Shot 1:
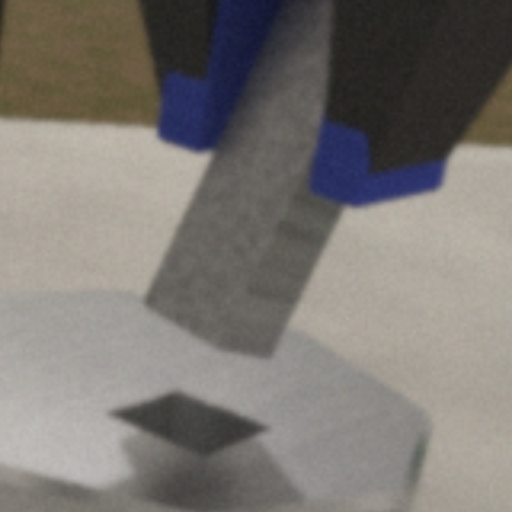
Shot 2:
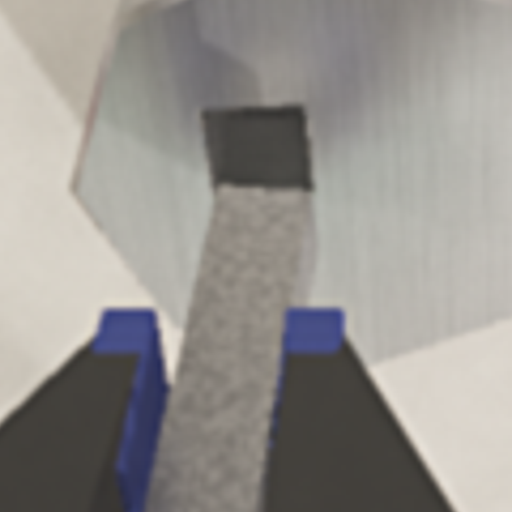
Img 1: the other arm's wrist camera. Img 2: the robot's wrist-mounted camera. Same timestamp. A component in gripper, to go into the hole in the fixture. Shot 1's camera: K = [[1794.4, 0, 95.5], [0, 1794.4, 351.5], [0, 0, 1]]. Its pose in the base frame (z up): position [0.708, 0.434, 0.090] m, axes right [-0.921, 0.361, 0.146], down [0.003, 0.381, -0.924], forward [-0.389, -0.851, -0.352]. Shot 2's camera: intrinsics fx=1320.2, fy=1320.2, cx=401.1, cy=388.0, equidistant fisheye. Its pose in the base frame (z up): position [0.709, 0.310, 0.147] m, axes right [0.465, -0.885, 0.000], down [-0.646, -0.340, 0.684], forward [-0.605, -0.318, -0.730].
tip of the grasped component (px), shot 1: (205, 333)
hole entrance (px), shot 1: (189, 421)
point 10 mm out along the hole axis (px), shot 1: (205, 328)
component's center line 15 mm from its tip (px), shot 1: (270, 198)
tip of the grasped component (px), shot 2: (269, 215)
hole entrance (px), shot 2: (257, 152)
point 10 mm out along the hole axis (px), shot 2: (249, 203)
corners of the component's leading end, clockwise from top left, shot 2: (217, 183), (312, 190), (319, 246), (229, 239)
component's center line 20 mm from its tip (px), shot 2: (237, 373)
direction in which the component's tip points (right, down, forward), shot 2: [0.11, -0.87, 0.48]
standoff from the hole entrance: 8.3 mm
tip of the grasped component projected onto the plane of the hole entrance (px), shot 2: (275, 173)
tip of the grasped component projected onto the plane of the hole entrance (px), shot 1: (192, 408)

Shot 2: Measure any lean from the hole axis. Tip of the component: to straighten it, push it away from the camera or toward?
Away

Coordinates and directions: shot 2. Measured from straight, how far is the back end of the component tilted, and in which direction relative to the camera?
19°, away from the camera

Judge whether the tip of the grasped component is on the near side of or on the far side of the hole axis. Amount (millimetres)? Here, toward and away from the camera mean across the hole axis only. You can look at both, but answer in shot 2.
2.5 mm to the far side

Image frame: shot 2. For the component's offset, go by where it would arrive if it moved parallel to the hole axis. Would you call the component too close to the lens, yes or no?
No

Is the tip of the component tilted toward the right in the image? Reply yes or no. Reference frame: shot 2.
yes

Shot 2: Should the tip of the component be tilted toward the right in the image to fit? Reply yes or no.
no

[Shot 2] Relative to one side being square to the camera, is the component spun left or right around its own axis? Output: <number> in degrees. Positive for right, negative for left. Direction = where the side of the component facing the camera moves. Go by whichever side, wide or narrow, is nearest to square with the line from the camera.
-13

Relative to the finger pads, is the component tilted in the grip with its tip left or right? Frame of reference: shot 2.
right

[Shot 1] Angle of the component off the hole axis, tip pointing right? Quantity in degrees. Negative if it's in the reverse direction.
-15
